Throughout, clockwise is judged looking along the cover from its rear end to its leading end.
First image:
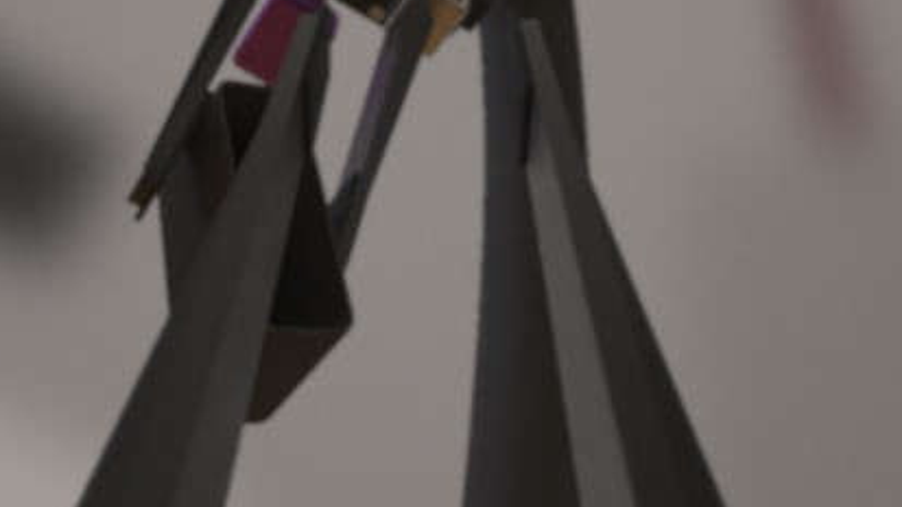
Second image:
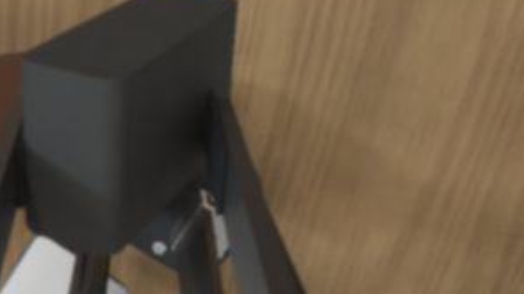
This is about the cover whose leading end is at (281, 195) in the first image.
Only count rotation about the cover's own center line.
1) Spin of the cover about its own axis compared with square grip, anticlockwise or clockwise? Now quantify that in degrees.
28° clockwise
